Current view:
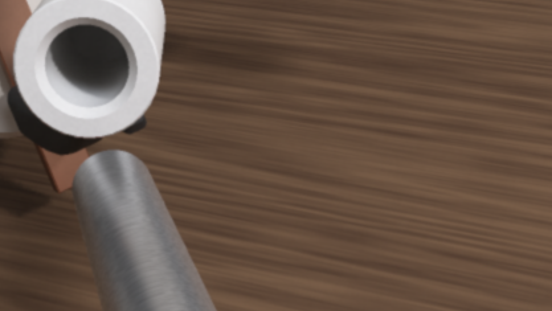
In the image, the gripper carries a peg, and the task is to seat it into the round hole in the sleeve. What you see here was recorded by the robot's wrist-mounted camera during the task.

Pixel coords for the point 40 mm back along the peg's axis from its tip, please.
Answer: (146, 280)
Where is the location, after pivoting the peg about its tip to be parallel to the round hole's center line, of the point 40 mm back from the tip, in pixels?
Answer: (92, 285)
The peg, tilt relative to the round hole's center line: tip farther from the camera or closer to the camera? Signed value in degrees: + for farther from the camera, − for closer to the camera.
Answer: +4
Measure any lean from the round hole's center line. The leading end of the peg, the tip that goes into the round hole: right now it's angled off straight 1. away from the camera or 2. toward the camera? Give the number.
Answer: 1
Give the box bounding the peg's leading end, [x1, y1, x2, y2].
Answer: [71, 150, 152, 226]
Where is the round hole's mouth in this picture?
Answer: (86, 68)
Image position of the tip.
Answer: (112, 188)
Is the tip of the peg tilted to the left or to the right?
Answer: The tip is tilted to the left.
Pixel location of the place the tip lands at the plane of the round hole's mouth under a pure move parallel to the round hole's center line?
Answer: (119, 152)
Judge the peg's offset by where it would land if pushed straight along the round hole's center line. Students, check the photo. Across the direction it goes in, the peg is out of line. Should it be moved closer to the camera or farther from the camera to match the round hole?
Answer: Closer
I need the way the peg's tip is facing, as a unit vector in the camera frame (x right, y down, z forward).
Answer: [-0.21, -0.40, 0.89]
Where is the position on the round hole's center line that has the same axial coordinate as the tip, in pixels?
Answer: (75, 98)
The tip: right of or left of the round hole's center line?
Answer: right
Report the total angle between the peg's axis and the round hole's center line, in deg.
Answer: 11°
